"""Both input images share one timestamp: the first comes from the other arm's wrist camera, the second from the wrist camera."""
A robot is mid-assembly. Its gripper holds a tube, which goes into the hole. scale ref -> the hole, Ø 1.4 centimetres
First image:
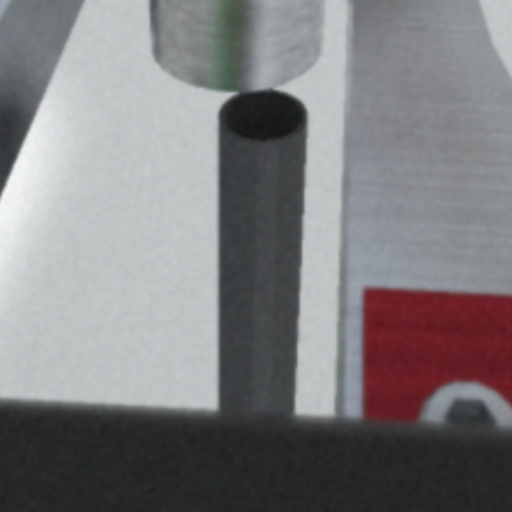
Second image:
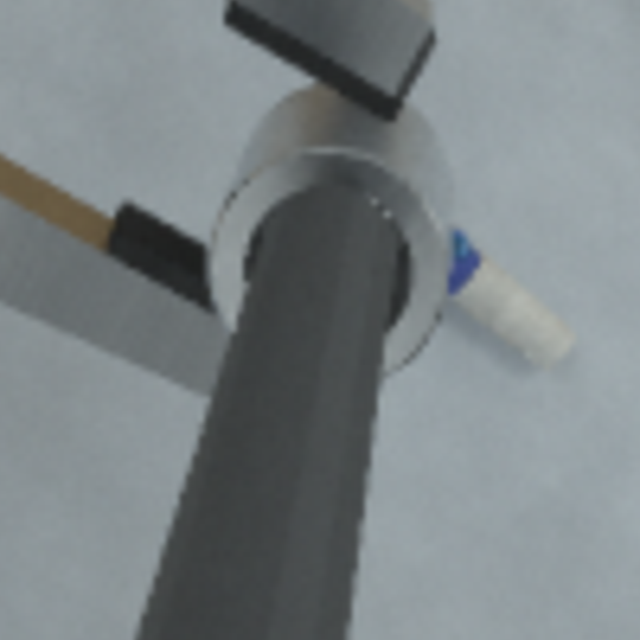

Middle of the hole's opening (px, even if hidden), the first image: [237, 43]
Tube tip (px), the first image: [263, 115]
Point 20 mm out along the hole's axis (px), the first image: [236, 180]
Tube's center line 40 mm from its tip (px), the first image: [257, 359]
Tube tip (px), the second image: [328, 253]
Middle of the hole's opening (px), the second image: [328, 272]
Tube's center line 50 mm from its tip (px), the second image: [292, 421]
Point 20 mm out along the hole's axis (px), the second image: [316, 330]
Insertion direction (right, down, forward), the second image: [-0.01, -0.47, 0.88]
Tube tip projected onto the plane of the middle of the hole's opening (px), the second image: [334, 229]
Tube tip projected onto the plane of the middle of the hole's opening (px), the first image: [264, 51]
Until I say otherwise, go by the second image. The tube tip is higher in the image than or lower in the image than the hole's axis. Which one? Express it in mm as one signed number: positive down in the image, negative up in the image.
-3
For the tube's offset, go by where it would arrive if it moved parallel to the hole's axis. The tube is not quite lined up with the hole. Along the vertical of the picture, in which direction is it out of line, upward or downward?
Upward
